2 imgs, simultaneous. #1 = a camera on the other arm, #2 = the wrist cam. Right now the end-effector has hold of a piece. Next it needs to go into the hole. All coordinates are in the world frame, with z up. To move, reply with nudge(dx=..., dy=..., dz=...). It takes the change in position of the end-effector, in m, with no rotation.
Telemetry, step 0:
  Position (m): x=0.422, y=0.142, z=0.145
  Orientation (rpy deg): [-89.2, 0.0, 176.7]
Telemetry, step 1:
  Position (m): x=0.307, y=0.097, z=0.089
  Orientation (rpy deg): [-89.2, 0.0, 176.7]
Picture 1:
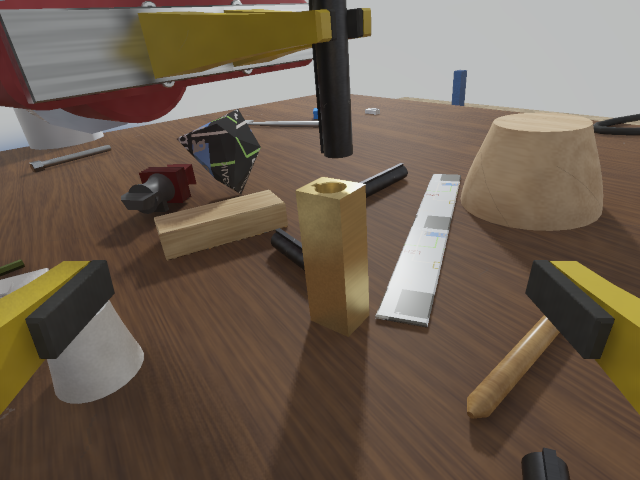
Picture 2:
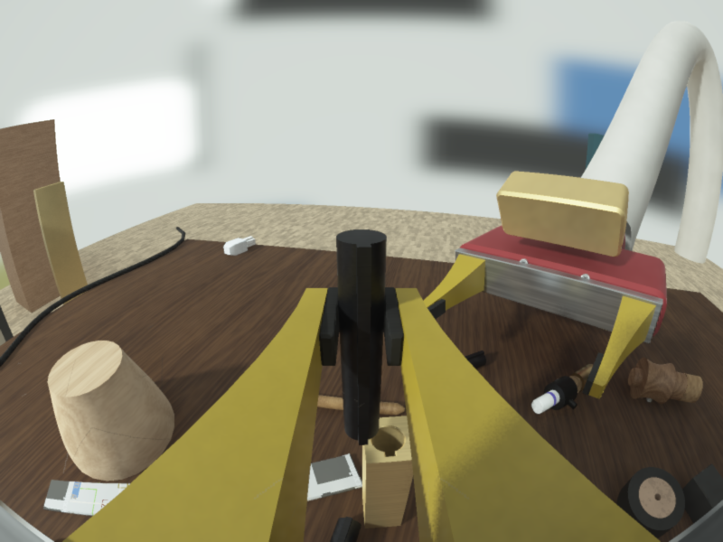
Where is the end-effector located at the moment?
x=0.307, y=0.097, z=0.089
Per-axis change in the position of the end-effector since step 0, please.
x=-0.115, y=-0.045, z=-0.056
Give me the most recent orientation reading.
[-89.2, 0.0, 176.7]
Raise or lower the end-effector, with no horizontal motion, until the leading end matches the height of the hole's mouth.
nudge(dx=0.000, dy=0.000, dz=-0.008)
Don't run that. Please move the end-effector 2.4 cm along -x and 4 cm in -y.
nudge(dx=-0.024, dy=-0.040, dz=0.000)
